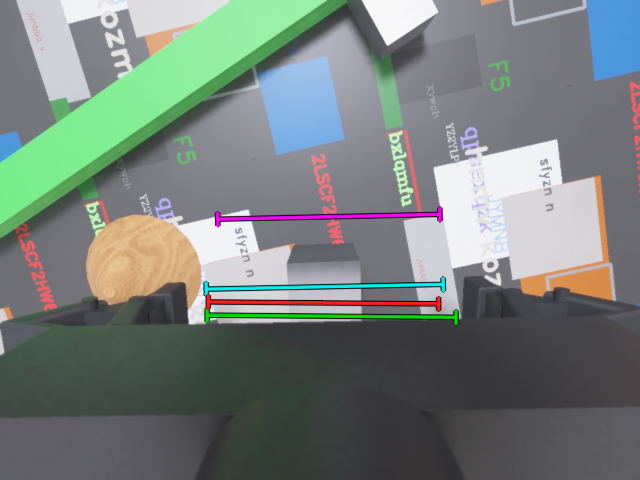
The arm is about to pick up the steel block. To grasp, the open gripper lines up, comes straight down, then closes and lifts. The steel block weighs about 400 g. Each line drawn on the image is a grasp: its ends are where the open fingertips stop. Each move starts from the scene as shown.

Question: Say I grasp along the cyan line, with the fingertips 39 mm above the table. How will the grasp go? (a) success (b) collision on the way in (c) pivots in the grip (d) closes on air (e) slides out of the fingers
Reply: a

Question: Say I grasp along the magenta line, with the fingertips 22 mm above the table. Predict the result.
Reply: The fingers miss it, and close on air.

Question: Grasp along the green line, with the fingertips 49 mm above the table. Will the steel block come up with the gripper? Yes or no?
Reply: No
